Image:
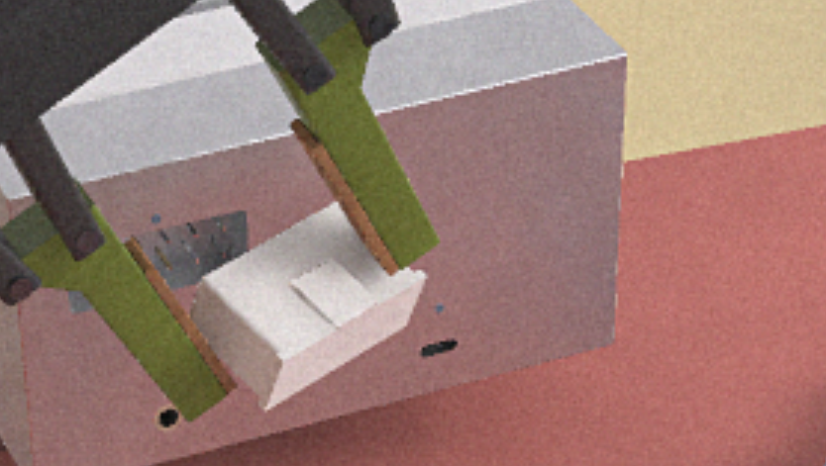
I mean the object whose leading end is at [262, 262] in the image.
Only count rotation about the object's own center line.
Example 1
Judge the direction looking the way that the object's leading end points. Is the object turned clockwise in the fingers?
yes
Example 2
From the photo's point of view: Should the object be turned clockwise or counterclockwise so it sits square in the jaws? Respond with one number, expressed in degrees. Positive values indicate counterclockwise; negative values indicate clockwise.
34
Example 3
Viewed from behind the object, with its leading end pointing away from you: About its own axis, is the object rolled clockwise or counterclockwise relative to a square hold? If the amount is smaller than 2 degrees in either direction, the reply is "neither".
clockwise
